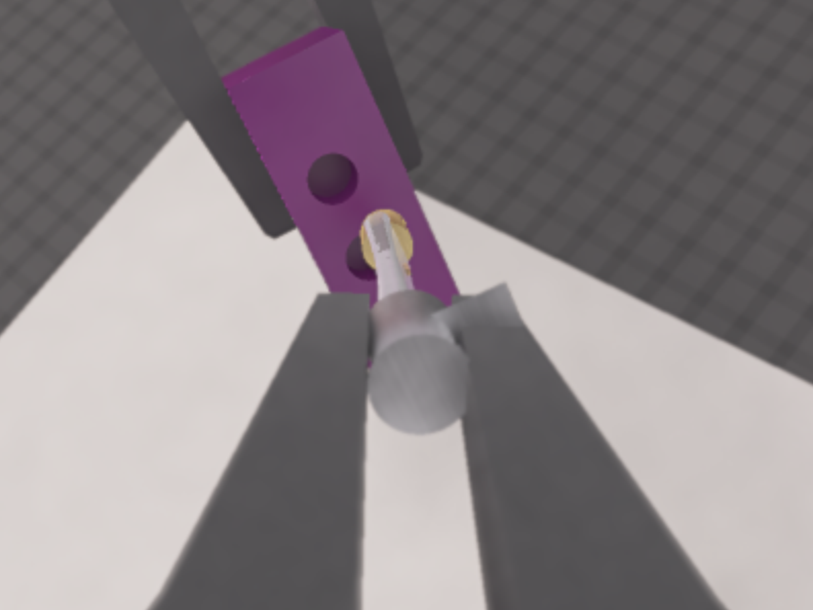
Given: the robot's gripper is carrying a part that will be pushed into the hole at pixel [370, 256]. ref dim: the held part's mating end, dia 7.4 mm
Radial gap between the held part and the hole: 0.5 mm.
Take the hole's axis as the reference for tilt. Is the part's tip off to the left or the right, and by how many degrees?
The right, 9°
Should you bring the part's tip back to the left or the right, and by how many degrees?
The left, 9°
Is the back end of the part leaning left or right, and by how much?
Left, 9°
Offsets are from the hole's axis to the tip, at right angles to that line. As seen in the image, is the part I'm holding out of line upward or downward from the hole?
upward
